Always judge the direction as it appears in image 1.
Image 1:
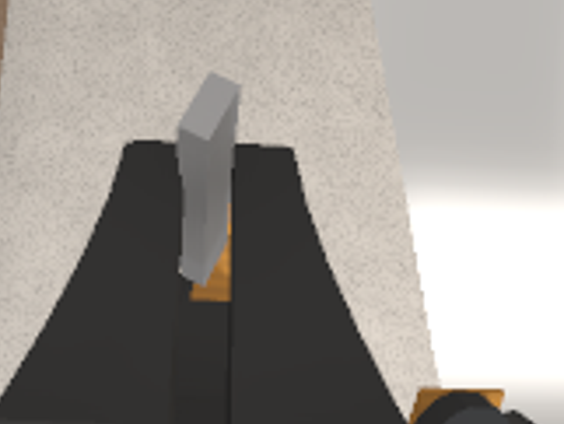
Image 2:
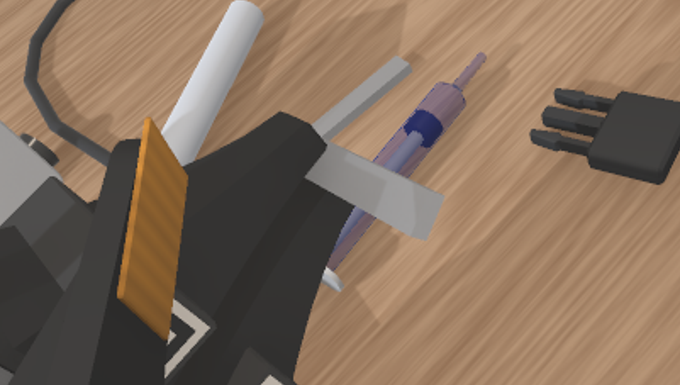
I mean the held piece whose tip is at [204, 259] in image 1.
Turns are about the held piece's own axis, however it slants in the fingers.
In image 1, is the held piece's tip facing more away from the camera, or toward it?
away

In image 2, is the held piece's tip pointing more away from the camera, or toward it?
toward

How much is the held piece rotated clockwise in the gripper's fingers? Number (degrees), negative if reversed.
25

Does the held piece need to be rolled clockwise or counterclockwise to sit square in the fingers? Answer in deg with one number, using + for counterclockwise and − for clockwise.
25
